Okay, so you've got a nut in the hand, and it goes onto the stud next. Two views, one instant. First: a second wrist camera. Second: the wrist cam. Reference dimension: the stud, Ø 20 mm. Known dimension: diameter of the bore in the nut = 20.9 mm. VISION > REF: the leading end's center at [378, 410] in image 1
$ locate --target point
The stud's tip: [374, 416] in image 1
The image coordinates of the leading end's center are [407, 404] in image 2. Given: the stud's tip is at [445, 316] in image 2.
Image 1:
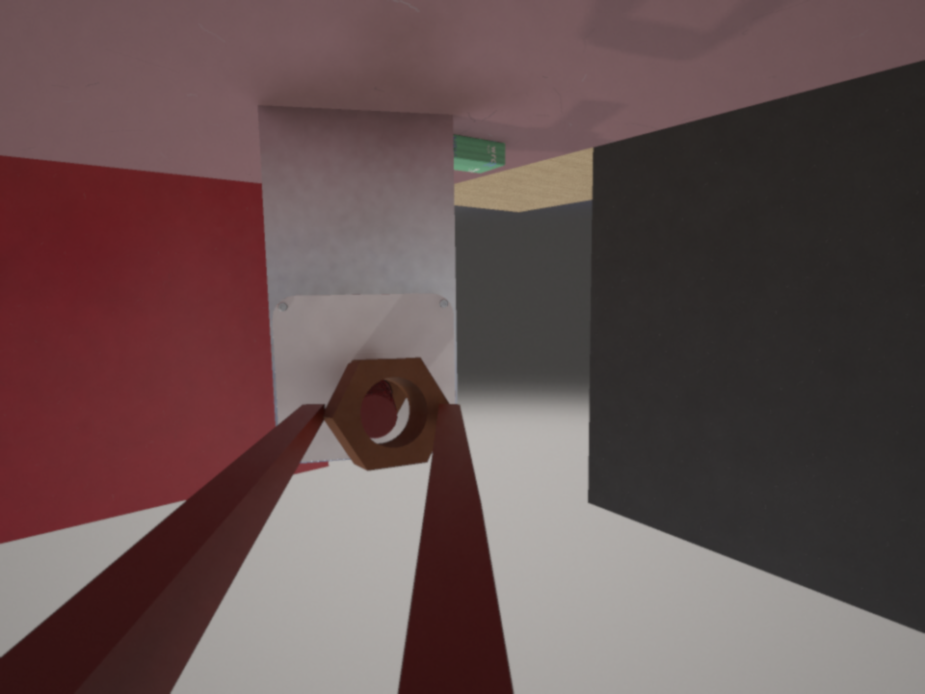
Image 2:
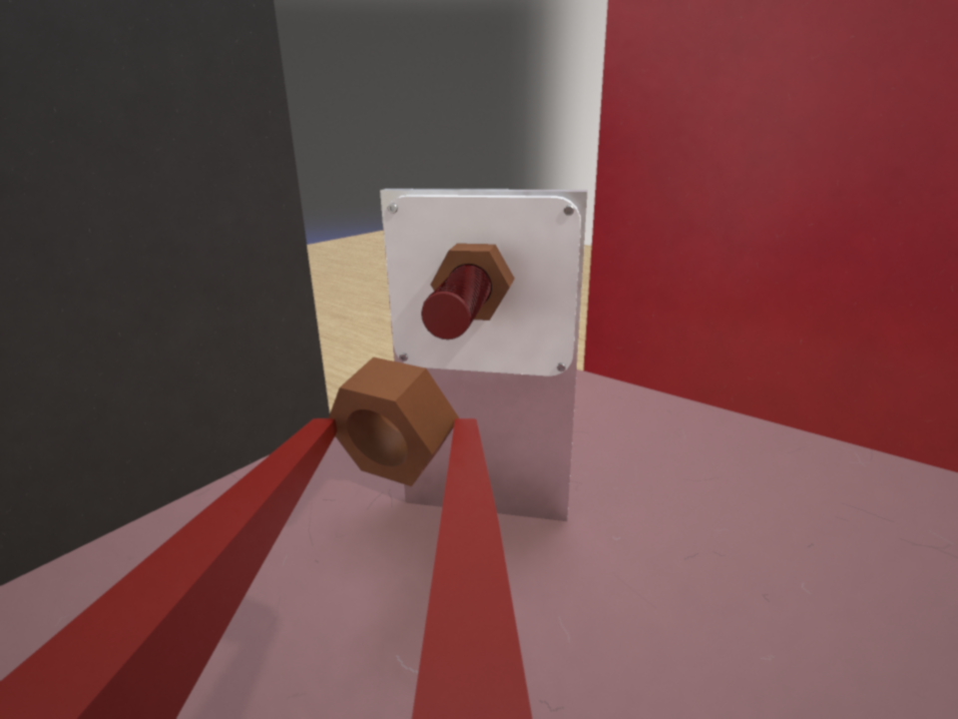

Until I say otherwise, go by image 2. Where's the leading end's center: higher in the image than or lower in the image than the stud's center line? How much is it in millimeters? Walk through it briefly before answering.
Leading end at [407, 404], stud at [445, 316]
Gap along the axis ≈ 46.9 mm
Pushed straight on, it lands at [444, 349]
Its miss has a component of 32.8 px toward the bottom of the picture
Scale that way ≈ 2.44 px/mm
Offset = 32.8 / 2.44 = 13.4 mm
=> 13.4 mm lower

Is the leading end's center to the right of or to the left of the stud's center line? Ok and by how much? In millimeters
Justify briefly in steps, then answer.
Leading end at [407, 404], stud at [445, 316]
Gap along the axis ≈ 46.9 mm
Pushed straight on, it lands at [444, 349]
Its miss has a component of 1.0 px to the left
Scale that way ≈ 2.53 px/mm
Offset = 1.0 / 2.53 = 0.4 mm
=> 0.4 mm left

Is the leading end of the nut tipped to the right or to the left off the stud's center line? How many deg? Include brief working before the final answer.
Leading end at [407, 404]
10 mm back along its center line: [389, 424]
If it were straight, that would be at [396, 420]
The difference has a component of 8.0 px to the left
At about 3.23 px/mm, that's 8.0 / 3.23 = 2.5 mm
Its rear end leans asin(2.5 / 10) = 14° that way, so its leading end points to the right
=> 14° right

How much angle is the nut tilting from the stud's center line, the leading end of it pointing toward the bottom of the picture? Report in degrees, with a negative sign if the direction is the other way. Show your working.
Leading end at [407, 404]
10 mm back along its center line: [389, 424]
If it were straight, that would be at [396, 420]
The difference has a component of 5.5 px toward the bottom of the picture
At about 2.96 px/mm, that's 5.5 / 2.96 = 1.9 mm
Its rear end leans asin(1.9 / 10) = 11° that way, so its leading end points toward the top of the picture
=> -11
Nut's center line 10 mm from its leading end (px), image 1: [388, 411]
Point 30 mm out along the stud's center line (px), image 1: [376, 436]
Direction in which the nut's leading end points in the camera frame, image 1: [-0.43, 0.09, 0.90]
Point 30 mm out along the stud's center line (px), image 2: [422, 345]
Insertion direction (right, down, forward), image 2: [0.19, -0.38, 0.90]
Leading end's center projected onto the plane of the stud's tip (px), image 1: [374, 384]

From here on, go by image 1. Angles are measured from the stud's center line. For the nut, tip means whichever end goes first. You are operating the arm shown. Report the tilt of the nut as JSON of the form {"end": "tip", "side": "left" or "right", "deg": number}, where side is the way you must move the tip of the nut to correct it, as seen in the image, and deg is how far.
{"end": "tip", "side": "right", "deg": 14}

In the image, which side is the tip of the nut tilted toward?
Left
